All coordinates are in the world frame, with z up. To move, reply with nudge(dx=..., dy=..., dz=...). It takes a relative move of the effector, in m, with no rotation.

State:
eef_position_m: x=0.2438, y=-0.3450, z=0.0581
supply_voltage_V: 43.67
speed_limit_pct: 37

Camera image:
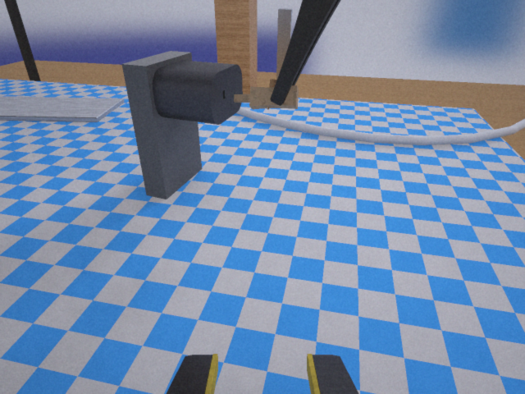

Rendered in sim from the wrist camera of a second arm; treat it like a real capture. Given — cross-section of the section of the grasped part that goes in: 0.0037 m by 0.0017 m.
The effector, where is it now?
x=0.2438, y=-0.3450, z=0.0581
